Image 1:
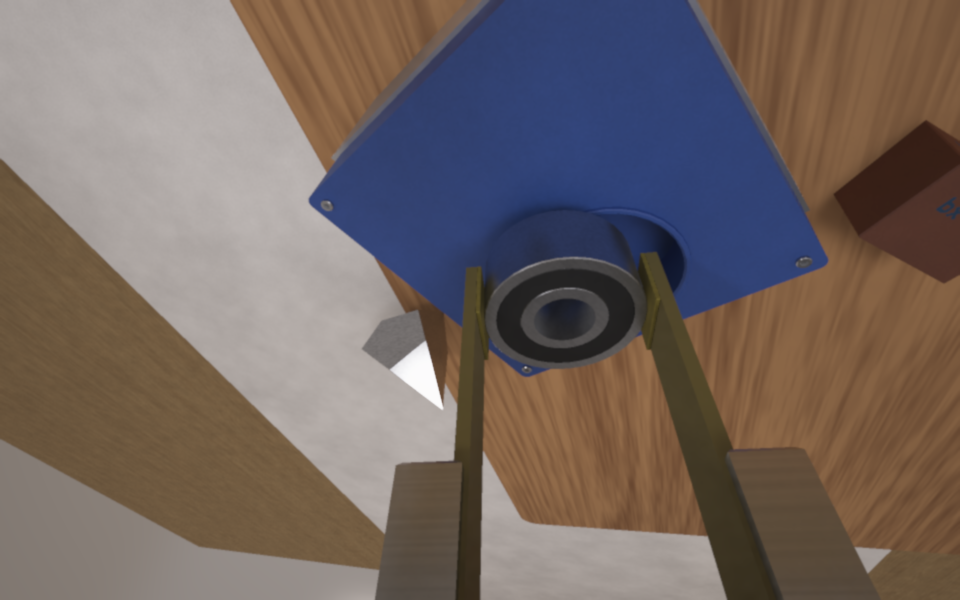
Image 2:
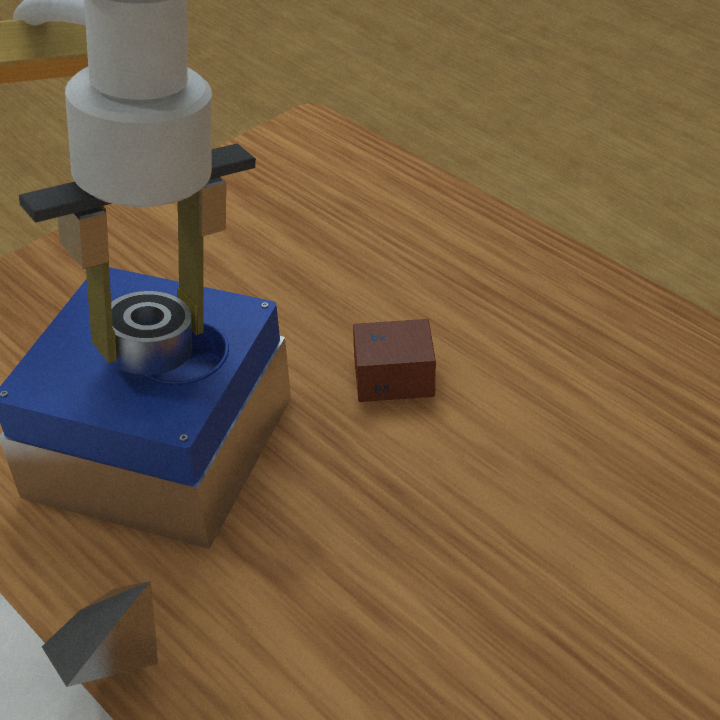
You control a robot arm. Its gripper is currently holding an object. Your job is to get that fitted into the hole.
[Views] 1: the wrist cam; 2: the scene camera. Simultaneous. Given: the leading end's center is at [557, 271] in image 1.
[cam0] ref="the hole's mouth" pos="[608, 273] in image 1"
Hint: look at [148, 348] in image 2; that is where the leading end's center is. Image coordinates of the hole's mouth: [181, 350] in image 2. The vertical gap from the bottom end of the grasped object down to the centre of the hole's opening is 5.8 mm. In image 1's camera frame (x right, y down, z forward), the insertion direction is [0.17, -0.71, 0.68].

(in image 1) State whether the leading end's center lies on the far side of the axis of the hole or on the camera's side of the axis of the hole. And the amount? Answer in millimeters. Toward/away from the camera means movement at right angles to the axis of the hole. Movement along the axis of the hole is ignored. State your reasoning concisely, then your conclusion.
Image 1: leading end at [557, 271], hole at [608, 273]
Image 2: leading end at [148, 348], hole at [181, 350]
Let g be the gap along the axis, d the offset away from image 1's camera, and s the offset to the right in image 1
s ≈ -15.8 mm
In image 1 it looks -1.3 mm out along the axis: 0.68 g + 0.73 d + 0.05 s = -1.3
In image 2 it looks 4.1 mm out along the axis: 0.74 g - 0.62 d + 0.25 s = 4.1
Solving: g = 5.8 mm, d = -6.1 mm
Answer: Camera's side, 6.1 mm
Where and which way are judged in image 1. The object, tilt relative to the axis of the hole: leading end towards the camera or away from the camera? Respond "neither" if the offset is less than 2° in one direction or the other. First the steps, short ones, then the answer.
If it were straight, the object would be seen about 42° from end-on
It's seen about 42° from end-on
Its rear end leans 42 - 42 = 0°
Answer: neither
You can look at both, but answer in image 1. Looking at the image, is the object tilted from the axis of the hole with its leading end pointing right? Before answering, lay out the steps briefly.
Leading end at [557, 271]
20 mm back along its center line: [564, 318]
If it were straight, that would be at [553, 319]
The difference has a component of 10.7 px right
At about 3.59 px/mm, that's 10.7 / 3.59 = 3.0 mm
Its rear end leans asin(3.0 / 20) = 9° that way, so its leading end points left
Answer: No
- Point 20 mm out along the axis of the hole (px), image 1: [609, 319]
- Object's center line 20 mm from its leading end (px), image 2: [147, 317]
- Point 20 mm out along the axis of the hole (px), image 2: [176, 321]
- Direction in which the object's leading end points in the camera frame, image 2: [-0.08, 0.79, 0.61]
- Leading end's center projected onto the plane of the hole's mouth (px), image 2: [150, 356]
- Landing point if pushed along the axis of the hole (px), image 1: [558, 259]
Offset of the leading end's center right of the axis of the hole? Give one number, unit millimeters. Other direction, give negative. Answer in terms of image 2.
-16.8
